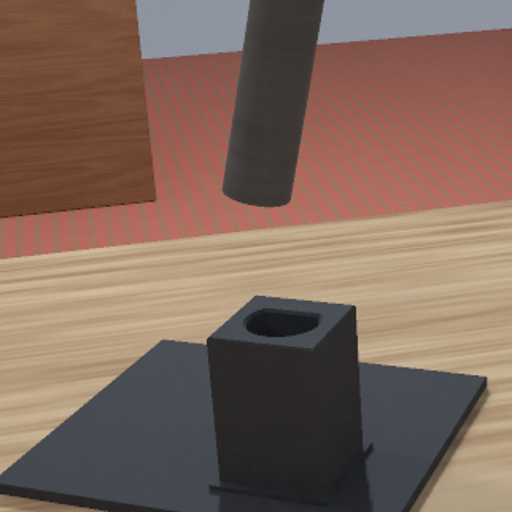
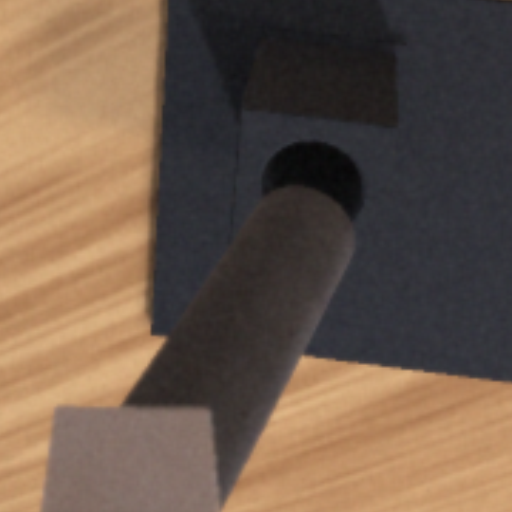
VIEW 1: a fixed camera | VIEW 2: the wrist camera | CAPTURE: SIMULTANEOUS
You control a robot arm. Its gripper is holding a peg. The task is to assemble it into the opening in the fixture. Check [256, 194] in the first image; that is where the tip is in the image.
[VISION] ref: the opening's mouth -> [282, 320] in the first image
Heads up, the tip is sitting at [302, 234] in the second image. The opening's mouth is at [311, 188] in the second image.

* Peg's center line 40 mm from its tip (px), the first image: [283, 21]
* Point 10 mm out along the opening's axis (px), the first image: [280, 282]
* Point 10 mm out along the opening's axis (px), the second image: [307, 214]
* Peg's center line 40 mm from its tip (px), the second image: [205, 398]
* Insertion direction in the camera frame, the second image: [0.19, -0.48, 0.86]
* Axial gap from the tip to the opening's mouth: 35.1 mm
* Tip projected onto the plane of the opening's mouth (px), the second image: [315, 139]
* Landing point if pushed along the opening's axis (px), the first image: [267, 336]

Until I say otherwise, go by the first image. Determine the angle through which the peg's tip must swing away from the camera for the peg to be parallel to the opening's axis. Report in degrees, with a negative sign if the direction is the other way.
-2

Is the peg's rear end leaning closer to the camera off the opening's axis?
Yes

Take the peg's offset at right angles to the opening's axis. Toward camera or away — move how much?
8.5 mm away from the camera.
